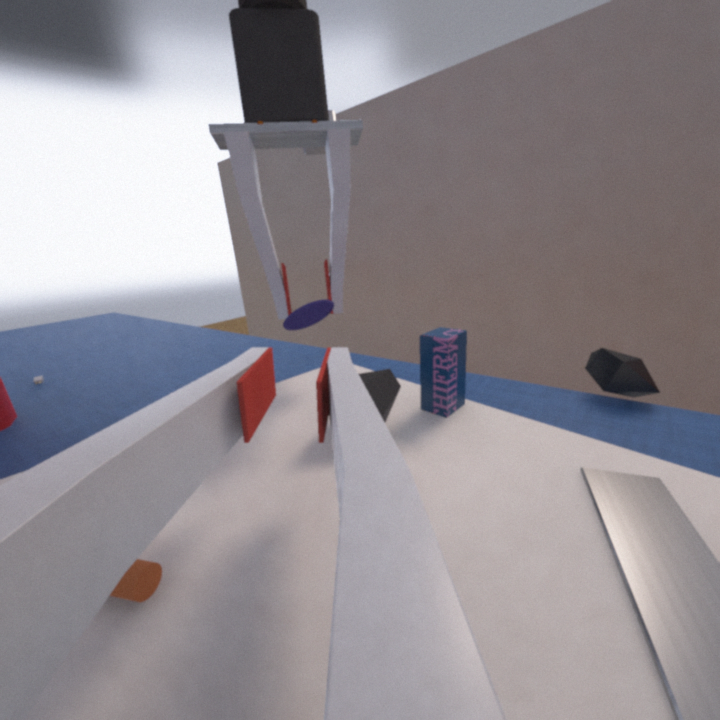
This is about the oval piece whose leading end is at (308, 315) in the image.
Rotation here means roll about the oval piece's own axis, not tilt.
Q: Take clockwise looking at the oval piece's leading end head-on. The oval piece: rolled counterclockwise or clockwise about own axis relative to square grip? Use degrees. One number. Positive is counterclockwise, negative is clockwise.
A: 20

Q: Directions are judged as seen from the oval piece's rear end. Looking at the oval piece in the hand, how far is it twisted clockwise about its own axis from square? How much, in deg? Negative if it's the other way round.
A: 20

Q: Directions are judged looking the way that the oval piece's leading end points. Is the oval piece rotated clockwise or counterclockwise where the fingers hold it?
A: clockwise

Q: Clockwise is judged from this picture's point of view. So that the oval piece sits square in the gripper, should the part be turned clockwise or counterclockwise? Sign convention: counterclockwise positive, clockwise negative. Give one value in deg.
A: -20
